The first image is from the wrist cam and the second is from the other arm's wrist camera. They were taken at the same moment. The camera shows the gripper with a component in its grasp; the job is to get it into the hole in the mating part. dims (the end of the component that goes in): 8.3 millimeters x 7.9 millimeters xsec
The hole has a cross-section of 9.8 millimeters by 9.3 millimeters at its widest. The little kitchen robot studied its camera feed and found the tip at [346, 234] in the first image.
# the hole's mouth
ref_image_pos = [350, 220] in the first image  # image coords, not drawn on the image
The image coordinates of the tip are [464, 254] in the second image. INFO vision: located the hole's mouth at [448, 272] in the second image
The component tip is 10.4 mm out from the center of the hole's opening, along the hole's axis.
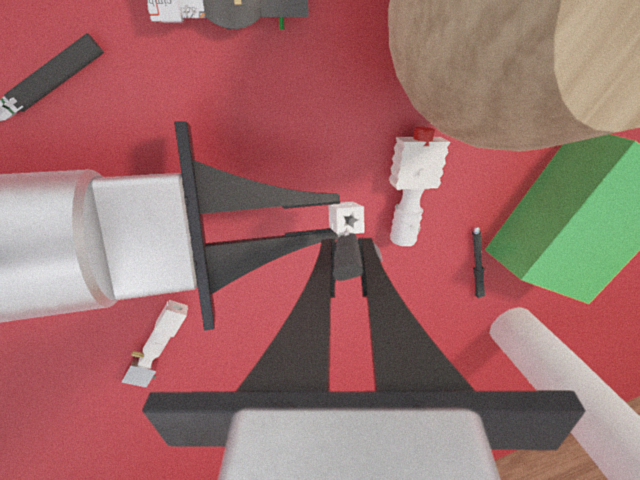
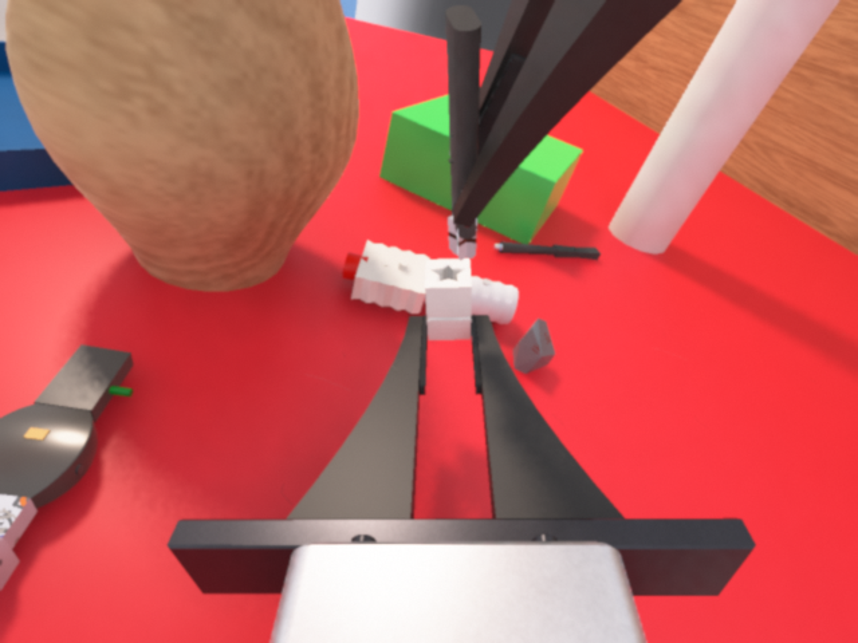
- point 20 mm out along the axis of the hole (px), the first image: [360, 227]
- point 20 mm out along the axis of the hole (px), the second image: [446, 217]
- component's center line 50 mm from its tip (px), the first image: [347, 261]
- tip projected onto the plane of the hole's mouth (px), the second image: [463, 282]
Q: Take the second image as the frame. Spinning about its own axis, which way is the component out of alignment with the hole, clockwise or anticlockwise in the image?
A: It's out anticlockwise.
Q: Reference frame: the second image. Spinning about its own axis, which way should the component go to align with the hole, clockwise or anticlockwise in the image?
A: It should go clockwise.
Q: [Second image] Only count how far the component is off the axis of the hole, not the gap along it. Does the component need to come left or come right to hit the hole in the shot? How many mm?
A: Left, 5.0 mm
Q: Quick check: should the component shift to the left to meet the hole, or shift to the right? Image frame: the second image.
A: It should shift to the left.
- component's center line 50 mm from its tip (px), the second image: [463, 91]
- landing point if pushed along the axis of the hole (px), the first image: [341, 230]
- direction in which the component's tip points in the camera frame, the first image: [0.07, -0.22, 0.97]
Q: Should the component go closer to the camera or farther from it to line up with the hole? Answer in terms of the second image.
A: Farther
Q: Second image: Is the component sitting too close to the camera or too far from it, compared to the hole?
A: Too close
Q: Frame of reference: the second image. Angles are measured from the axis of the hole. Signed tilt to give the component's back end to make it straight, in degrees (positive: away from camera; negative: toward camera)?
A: +13.8°
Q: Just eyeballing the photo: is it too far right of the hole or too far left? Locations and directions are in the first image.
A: It's too far left.
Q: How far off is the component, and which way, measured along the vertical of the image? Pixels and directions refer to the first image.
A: 5.1 mm toward the bottom
